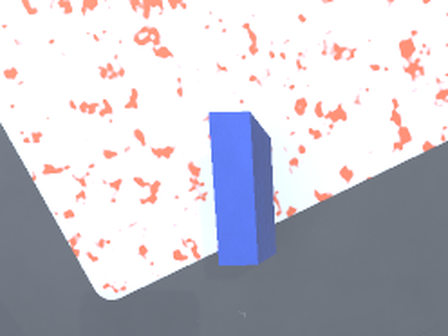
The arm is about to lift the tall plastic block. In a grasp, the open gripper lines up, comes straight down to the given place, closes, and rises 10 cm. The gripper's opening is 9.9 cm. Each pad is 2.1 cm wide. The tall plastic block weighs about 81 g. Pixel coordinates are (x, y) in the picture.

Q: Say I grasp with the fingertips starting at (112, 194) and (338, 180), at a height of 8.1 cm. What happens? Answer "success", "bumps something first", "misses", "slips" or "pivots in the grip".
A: misses
